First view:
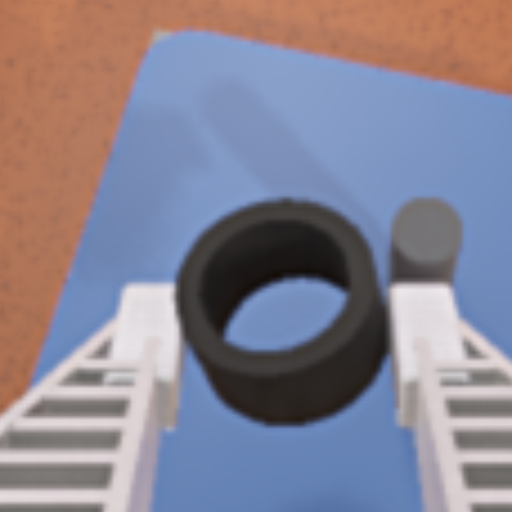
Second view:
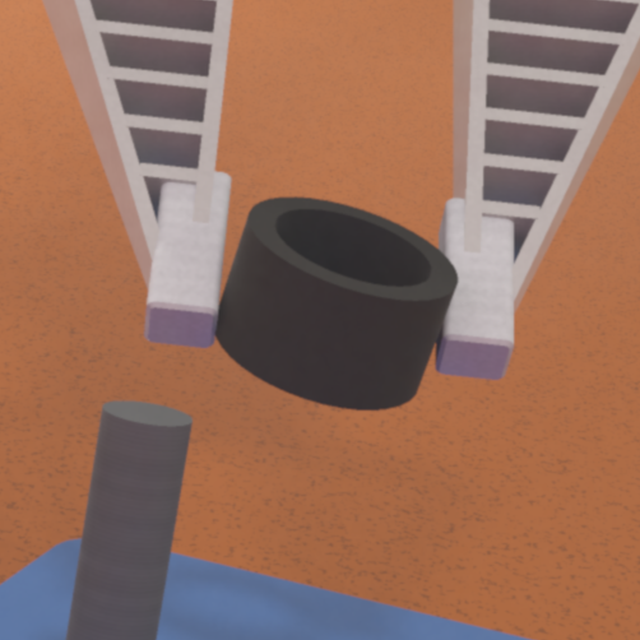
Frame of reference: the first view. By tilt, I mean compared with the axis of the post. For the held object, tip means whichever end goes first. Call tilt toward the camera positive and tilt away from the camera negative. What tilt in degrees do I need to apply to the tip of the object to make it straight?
-13°
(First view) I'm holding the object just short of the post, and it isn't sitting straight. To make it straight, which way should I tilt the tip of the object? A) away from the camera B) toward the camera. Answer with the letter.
A
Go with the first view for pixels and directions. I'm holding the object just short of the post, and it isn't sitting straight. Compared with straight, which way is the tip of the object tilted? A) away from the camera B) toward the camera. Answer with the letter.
B
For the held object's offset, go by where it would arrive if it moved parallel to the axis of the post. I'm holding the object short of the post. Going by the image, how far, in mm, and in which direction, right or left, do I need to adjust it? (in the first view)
18.2 mm, right
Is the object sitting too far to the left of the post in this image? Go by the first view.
Yes
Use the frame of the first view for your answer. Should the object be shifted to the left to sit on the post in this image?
No
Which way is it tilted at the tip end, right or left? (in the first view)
right
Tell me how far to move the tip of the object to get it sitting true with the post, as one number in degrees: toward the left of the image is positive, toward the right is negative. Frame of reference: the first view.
8°
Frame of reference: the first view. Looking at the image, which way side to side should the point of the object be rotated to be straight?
Left
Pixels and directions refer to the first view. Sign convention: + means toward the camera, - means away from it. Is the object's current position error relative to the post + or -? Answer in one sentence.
The error is +.
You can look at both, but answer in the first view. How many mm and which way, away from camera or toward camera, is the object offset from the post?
18.4 mm toward the camera.
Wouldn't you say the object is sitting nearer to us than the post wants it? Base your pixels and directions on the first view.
Yes
